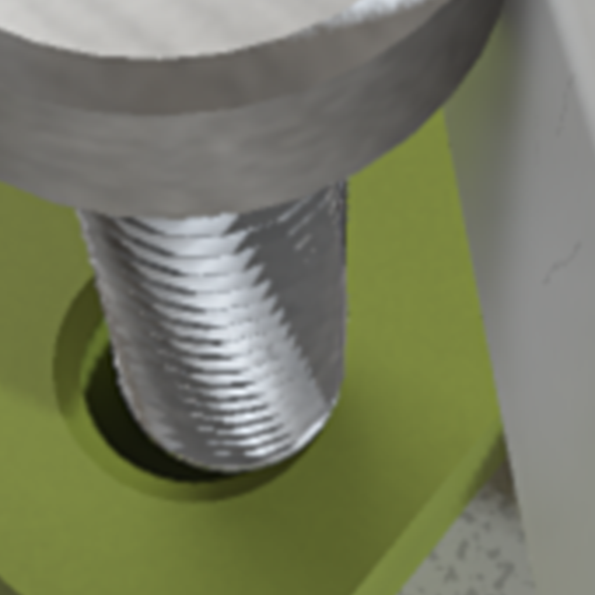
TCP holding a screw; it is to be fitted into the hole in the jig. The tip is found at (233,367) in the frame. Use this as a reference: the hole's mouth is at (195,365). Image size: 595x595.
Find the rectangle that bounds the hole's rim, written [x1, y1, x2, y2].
[80, 260, 309, 475]

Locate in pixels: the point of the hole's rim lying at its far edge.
(210,261)

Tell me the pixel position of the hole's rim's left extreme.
(81,350)

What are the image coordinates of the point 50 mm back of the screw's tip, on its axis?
(193,15)

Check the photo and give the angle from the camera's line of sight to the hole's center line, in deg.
20°

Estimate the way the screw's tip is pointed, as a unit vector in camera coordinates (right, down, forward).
[-0.02, 0.44, 0.90]

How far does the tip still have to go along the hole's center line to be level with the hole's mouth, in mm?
5.2 mm

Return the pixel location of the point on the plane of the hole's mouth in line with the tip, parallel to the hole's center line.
(229,391)

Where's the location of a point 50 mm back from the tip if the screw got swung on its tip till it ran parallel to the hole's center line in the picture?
(289,18)

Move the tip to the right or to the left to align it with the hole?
left

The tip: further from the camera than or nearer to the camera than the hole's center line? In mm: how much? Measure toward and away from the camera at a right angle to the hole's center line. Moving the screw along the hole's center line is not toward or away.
nearer, 1.7 mm

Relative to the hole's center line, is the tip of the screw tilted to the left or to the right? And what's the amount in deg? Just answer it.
right, 5°

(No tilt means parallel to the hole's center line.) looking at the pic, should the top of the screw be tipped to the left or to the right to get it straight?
right
